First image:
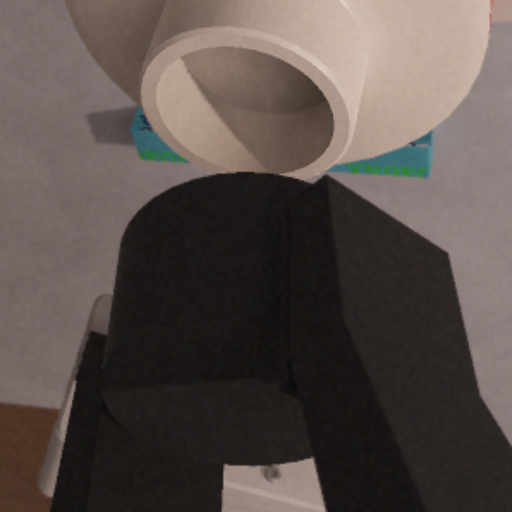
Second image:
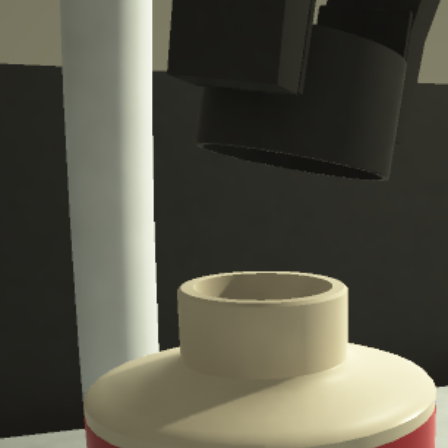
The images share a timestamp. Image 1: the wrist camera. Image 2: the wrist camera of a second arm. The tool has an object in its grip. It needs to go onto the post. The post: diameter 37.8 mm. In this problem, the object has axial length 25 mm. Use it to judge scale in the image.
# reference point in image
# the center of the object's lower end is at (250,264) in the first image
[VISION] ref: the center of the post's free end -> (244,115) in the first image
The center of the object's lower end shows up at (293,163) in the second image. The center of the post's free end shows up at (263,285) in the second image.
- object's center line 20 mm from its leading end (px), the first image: (247,368)
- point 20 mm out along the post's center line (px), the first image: (219,206)
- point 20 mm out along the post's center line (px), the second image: (261,196)
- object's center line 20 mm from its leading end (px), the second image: (307,68)
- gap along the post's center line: 27 mm
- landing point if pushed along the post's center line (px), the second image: (295,288)
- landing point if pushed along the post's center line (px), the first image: (282,137)
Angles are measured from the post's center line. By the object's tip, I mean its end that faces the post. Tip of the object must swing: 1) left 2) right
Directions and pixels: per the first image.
2
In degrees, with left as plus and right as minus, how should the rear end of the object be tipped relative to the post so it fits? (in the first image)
+9°
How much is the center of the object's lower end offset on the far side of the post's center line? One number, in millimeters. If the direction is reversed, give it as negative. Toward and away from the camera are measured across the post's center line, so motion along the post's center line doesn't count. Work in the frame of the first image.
3
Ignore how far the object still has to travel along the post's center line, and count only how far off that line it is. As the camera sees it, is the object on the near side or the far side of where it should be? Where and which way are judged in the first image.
the far side
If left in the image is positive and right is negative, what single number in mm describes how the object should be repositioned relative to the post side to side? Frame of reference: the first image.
+7 mm
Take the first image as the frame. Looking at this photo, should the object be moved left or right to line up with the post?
It should be moved left.
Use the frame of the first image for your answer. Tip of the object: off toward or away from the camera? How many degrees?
Away, 8°
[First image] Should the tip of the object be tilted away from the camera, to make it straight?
No
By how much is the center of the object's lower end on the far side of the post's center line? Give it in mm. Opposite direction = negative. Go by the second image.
-3
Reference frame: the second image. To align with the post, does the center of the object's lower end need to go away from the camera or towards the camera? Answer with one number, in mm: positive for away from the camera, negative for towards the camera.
3
